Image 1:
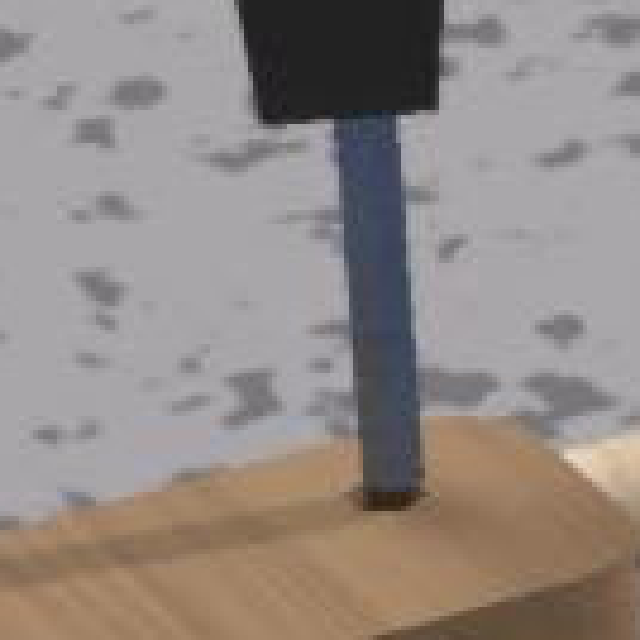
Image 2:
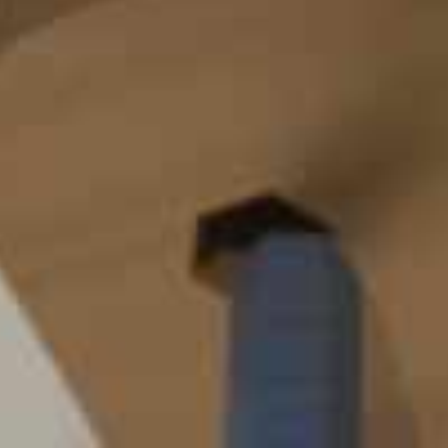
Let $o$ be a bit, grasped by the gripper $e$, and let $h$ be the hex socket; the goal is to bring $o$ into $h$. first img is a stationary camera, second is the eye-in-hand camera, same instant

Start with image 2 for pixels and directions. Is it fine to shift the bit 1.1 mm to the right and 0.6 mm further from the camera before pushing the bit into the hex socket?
No. That move goes the wrong way. Tilt the bit's tail end 3° to the left, pivoting on its tip. Twist it 22° anticlockwise, as seen from its tail end. Move the bit 1.1 mm to the left and 0.6 mm further from the camera. Then guide it straight in.
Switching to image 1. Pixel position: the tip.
(393, 477)
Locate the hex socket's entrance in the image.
(385, 494)
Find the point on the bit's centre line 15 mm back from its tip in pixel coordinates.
(374, 229)
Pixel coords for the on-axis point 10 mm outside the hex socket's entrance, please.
(371, 326)
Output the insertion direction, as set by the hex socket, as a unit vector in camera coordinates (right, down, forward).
[0.07, 0.91, 0.41]
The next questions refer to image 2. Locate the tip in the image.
(297, 275)
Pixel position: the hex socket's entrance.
(262, 253)
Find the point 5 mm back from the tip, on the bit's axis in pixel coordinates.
(294, 396)
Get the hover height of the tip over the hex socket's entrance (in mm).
1.5 mm
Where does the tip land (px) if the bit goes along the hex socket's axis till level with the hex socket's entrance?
(300, 240)
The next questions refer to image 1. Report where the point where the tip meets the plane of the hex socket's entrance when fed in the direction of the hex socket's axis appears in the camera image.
(395, 502)
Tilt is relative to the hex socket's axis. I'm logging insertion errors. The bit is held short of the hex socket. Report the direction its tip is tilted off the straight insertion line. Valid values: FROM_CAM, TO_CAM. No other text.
FROM_CAM
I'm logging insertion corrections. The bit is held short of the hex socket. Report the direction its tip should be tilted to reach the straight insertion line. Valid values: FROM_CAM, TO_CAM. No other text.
TO_CAM
